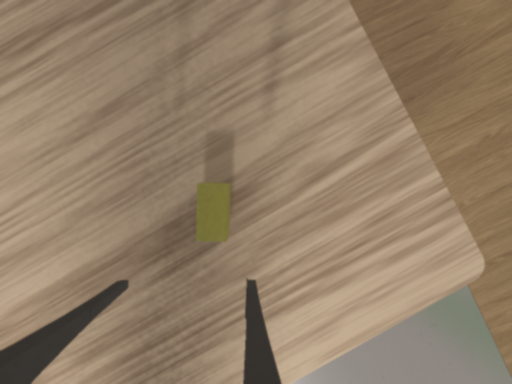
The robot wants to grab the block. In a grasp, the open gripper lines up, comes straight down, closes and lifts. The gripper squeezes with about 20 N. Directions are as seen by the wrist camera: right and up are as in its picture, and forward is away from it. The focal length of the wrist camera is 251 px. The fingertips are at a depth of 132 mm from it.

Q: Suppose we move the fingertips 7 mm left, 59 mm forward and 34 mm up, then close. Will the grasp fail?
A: No.
